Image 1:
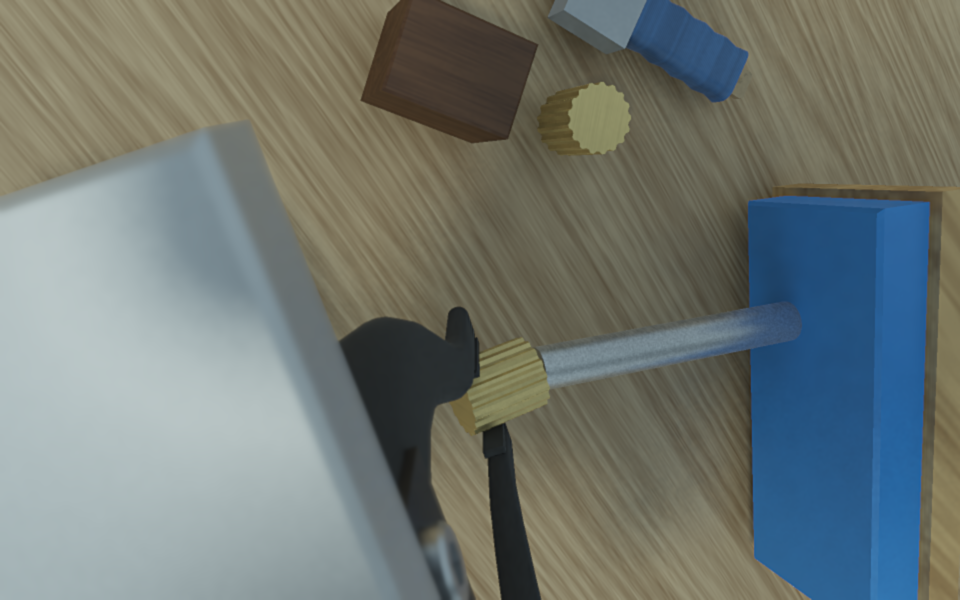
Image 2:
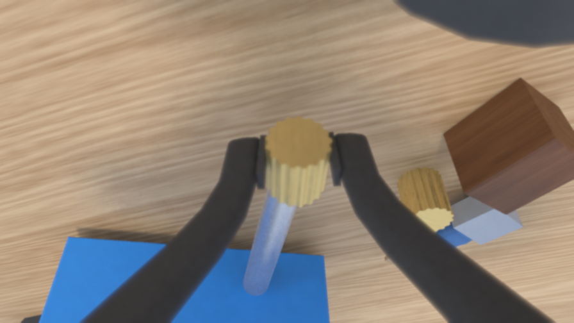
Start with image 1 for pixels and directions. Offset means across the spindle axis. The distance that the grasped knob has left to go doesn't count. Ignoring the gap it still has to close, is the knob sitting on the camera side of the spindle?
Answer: Yes

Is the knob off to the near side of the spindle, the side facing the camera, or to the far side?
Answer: near

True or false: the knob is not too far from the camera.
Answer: True

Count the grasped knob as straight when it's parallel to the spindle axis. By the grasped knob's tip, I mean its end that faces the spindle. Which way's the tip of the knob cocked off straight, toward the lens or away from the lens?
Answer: Away

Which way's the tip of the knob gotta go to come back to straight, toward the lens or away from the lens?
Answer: Toward

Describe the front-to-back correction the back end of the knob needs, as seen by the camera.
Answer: Leaning away from the camera

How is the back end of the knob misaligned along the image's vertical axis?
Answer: Tilted down
